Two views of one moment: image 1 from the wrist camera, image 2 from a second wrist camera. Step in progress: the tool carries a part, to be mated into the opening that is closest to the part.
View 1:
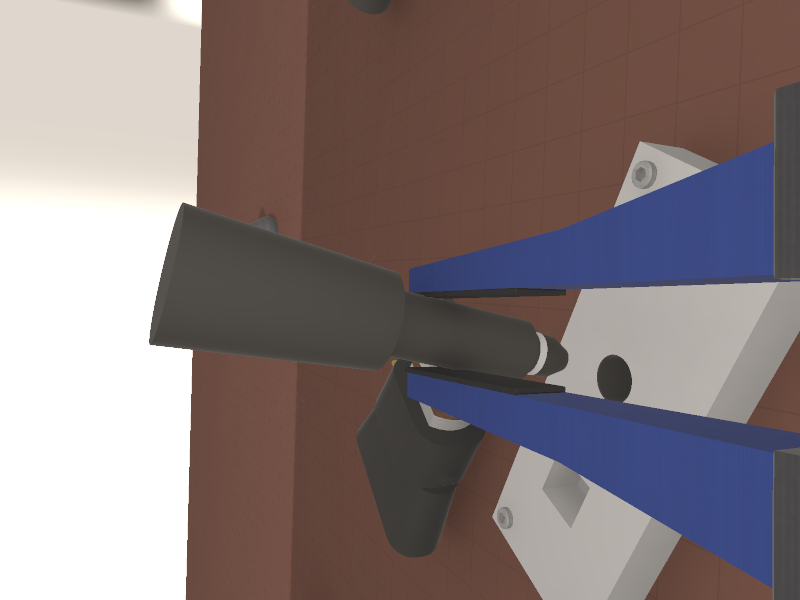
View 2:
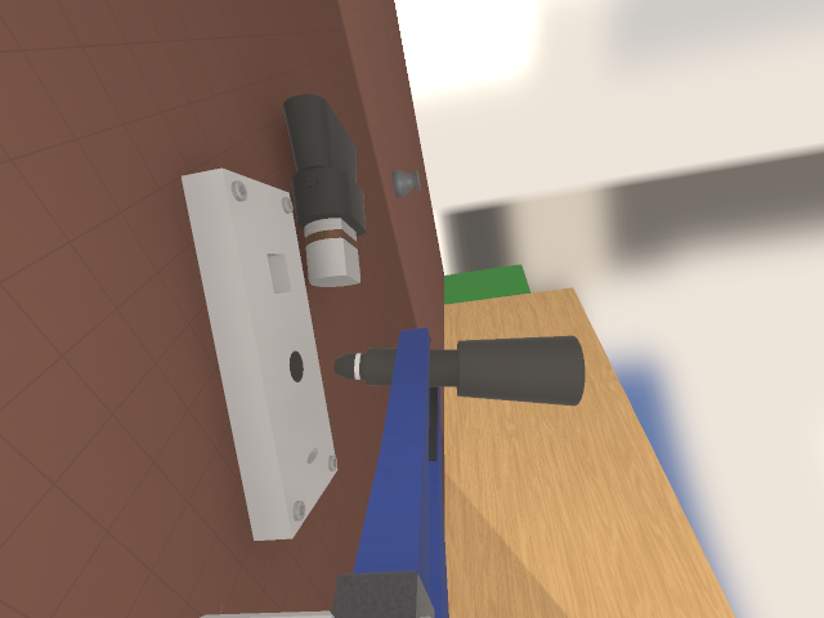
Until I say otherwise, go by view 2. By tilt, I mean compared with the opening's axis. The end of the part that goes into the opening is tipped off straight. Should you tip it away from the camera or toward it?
away

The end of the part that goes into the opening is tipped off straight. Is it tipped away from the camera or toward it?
toward

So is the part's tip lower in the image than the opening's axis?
Yes

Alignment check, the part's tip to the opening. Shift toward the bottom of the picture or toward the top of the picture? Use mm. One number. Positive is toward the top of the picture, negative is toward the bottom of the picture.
1

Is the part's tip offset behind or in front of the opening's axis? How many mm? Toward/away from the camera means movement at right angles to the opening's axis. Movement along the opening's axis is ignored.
Behind, 5 mm

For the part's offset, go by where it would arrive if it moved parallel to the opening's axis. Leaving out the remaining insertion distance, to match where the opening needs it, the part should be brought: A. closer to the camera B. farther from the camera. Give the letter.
A

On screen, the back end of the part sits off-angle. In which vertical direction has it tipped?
Down

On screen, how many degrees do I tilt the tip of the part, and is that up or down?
8°, down
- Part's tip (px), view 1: (561, 359)
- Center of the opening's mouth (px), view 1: (613, 379)
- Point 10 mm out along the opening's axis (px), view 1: (577, 380)
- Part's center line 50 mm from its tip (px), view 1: (345, 312)
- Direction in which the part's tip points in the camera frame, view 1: [0.89, 0.21, 0.40]
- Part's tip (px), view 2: (335, 365)
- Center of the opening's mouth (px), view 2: (296, 366)
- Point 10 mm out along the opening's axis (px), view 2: (324, 363)
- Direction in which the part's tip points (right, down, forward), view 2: [-1.00, -0.02, 0.02]
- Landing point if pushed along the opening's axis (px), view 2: (303, 369)
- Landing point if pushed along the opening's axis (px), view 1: (605, 358)

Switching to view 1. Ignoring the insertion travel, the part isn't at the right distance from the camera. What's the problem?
It's too far from the camera.
